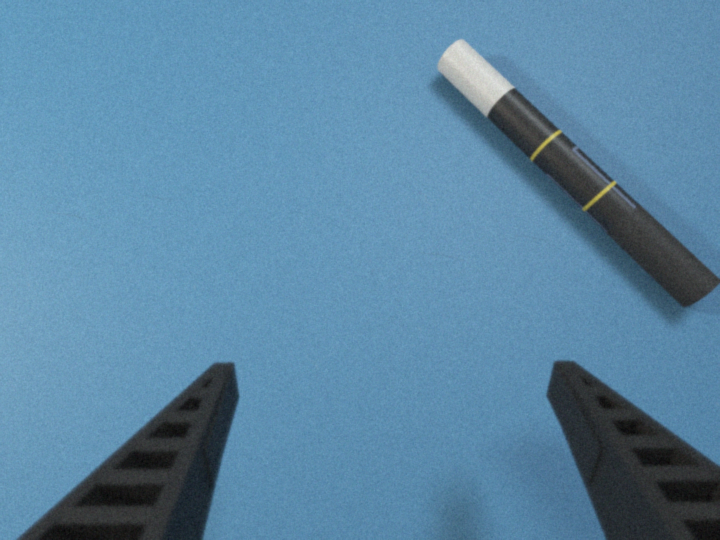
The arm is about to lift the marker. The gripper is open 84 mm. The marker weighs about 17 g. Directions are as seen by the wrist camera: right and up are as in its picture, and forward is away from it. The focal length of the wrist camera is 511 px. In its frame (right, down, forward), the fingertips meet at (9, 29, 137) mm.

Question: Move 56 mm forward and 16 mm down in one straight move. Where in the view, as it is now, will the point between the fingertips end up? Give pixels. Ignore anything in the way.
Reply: (383, 390)

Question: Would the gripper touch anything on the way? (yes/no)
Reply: yes
